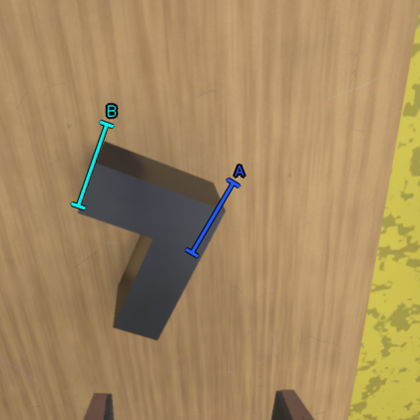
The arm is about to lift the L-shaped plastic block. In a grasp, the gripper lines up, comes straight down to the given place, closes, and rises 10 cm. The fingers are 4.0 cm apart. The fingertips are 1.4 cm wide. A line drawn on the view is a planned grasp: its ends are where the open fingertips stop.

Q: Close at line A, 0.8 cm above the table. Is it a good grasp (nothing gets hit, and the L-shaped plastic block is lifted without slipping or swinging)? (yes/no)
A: no
